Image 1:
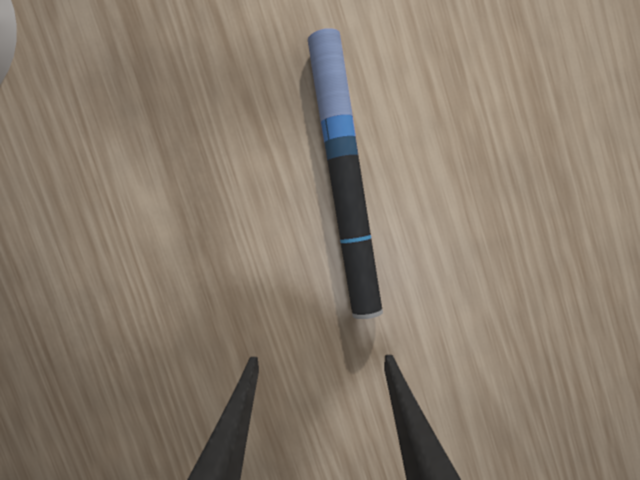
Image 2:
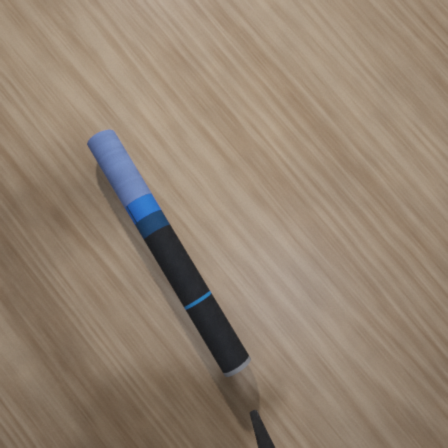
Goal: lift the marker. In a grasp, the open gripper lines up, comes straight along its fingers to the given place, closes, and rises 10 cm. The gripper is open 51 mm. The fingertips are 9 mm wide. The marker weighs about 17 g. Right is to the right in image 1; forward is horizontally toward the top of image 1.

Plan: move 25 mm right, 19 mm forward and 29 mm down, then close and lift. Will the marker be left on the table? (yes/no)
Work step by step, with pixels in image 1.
Open fingertips: (319, 299) and (425, 298)
Their height above the table: 20 mm
Way in: clear.
Between the pads: nothing. They close 3 mm short of it.
Answer: yes

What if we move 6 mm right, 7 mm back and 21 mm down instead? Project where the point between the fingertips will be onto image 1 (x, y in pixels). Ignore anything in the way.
(333, 357)

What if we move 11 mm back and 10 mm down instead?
(321, 378)

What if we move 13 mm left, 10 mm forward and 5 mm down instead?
(290, 335)

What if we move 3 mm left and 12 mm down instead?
(314, 351)

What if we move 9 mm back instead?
(321, 383)
